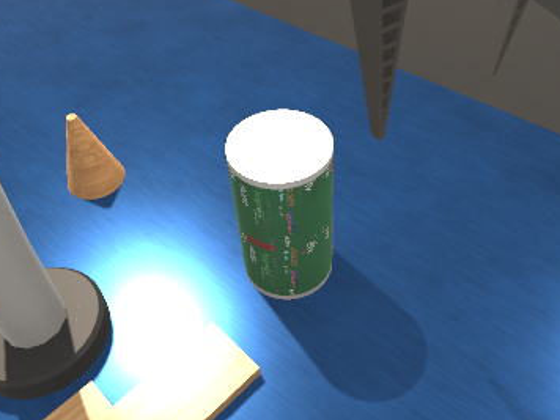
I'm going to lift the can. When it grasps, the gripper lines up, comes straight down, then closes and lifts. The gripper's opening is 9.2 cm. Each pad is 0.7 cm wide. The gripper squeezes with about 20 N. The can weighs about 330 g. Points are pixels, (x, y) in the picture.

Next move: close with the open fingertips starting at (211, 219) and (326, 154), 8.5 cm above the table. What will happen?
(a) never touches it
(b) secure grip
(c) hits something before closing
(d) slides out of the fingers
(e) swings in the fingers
b
